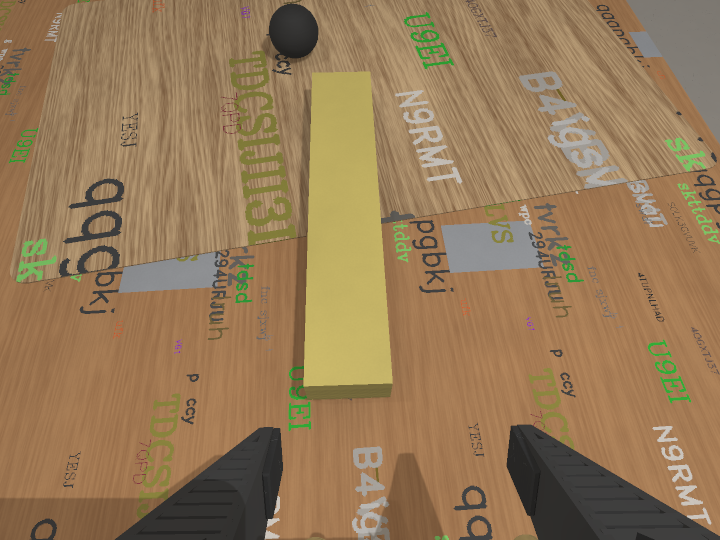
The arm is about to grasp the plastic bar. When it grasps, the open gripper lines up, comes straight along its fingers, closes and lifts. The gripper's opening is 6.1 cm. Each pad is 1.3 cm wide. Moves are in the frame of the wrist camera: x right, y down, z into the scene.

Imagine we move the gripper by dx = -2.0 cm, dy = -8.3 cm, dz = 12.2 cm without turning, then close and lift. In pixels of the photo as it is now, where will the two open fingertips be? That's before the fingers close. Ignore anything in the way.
(280, 202) and (397, 201)

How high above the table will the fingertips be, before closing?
0.9 cm

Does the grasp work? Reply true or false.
true

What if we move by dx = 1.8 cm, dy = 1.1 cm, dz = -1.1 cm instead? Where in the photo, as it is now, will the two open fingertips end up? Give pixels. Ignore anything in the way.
(348, 508) and (595, 505)

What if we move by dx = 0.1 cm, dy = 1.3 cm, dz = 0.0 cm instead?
(284, 496) and (510, 493)

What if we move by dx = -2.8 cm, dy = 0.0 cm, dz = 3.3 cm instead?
(215, 411) and (395, 409)
